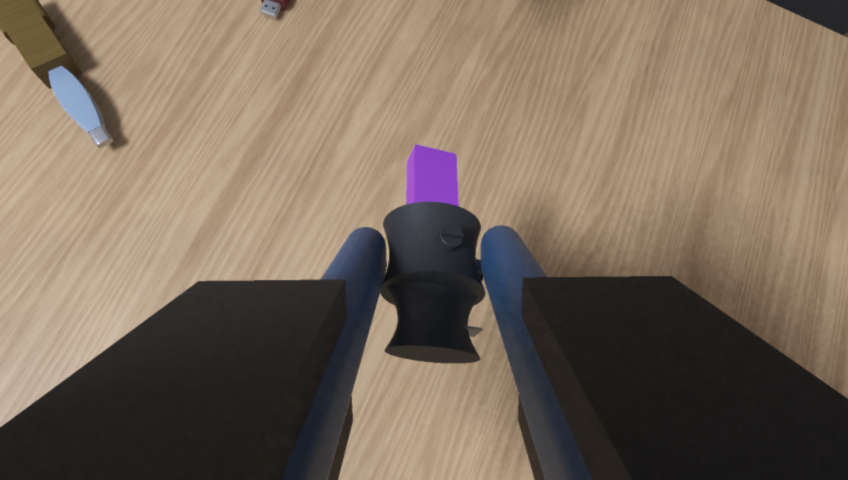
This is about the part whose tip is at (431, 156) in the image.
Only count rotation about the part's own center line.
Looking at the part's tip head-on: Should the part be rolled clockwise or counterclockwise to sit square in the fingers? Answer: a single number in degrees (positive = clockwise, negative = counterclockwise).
+20
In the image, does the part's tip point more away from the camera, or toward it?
Away
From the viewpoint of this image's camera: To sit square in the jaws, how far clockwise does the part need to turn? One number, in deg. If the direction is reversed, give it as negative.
-20
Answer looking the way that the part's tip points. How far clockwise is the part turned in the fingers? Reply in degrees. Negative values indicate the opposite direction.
+20
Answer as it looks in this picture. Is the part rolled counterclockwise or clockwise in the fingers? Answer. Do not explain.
Clockwise
